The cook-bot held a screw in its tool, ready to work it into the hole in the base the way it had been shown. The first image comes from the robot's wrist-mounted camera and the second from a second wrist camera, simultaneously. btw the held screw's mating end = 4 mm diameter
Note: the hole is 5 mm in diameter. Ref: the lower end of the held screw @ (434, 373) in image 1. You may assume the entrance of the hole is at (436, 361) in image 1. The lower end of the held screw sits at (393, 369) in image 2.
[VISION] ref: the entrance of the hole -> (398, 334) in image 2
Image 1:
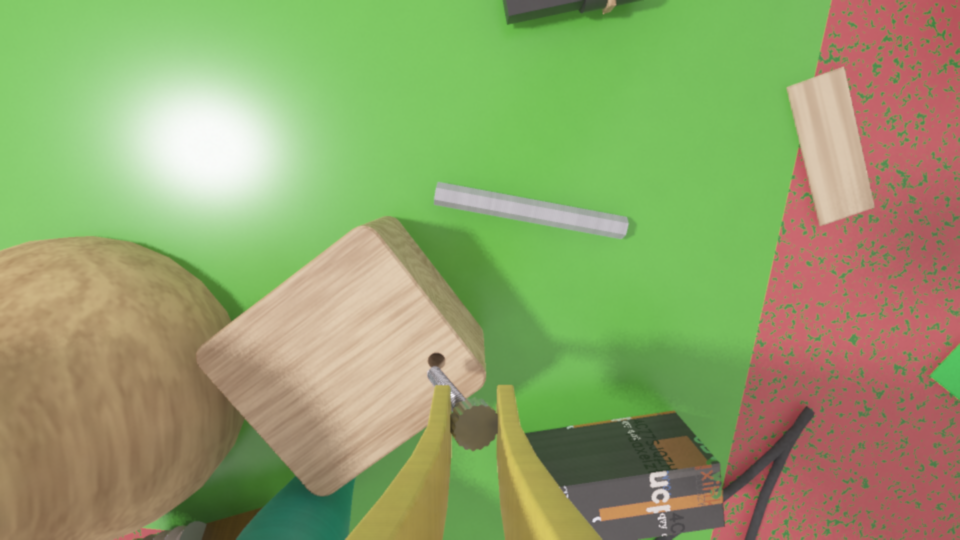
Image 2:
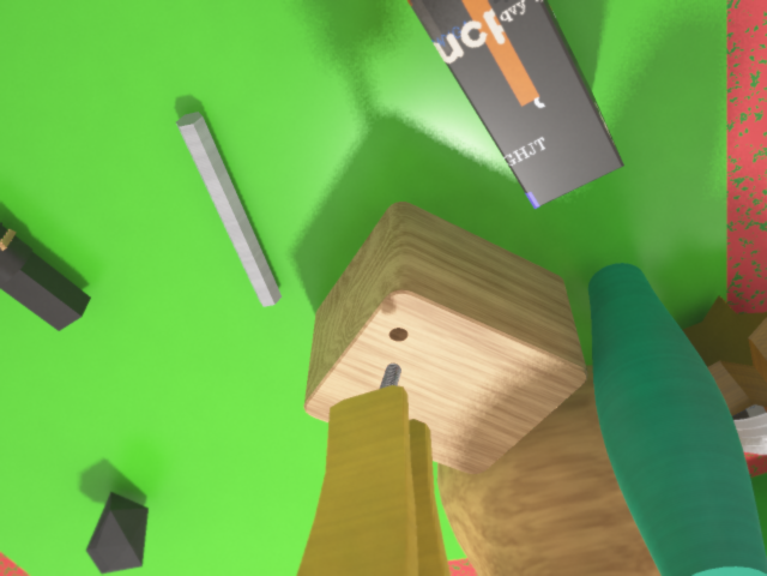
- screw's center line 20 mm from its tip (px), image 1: (459, 405)
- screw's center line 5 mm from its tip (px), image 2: (390, 379)
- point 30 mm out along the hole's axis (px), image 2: (398, 428)
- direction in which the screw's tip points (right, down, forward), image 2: [0.17, -0.37, 0.91]
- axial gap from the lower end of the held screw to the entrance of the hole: 12 mm
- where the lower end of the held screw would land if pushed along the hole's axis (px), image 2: (394, 335)
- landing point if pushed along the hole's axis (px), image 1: (437, 357)

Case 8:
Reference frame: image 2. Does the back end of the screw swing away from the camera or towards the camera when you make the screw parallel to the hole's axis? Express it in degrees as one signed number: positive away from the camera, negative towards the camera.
19

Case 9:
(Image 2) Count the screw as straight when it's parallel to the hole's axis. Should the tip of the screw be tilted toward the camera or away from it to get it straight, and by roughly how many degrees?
Toward the camera, 19°

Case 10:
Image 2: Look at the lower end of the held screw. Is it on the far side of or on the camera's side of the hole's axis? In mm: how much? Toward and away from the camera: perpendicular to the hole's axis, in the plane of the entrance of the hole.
0 mm

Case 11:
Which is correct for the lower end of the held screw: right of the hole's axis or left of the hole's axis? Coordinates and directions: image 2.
left

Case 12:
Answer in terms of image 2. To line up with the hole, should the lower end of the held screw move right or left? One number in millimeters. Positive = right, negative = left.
1

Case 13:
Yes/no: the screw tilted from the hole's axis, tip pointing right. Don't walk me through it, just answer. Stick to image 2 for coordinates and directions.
yes
